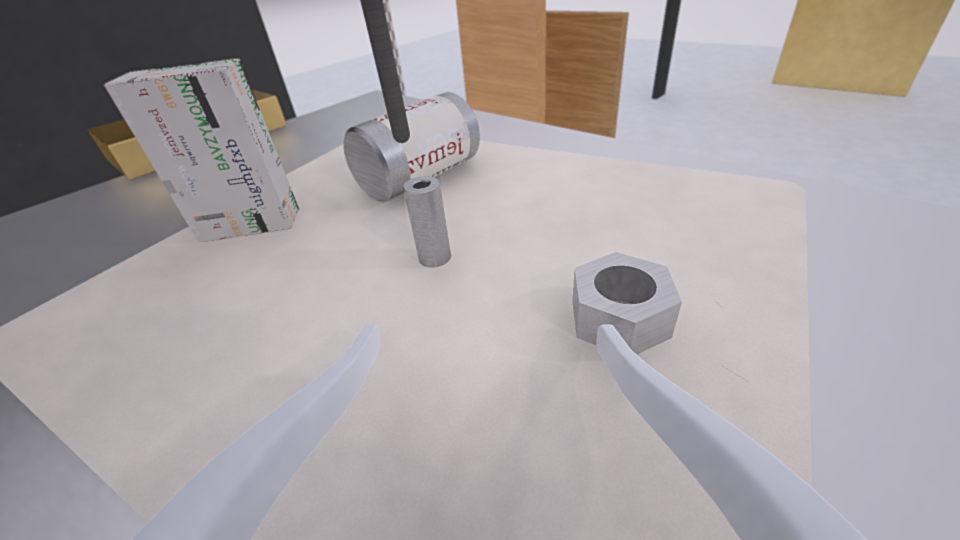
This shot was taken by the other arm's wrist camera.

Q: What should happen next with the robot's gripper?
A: Swing the gripped pin's tail end 8° farther from the camera, pivoting on its tip. Move the gripped pin 4 mm right and 5 mm farther from the camera. Then guide it straight in.
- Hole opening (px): (421, 184)
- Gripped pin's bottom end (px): (403, 141)
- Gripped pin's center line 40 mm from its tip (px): (376, 21)
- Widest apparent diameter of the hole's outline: 17 px
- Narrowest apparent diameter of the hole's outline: 8 px
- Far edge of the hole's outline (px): (420, 180)
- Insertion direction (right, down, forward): [0.09, 0.78, 0.61]
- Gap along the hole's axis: 20 mm
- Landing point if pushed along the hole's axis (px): (412, 190)
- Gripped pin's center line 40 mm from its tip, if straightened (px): (377, 17)
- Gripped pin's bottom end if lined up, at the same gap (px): (412, 136)
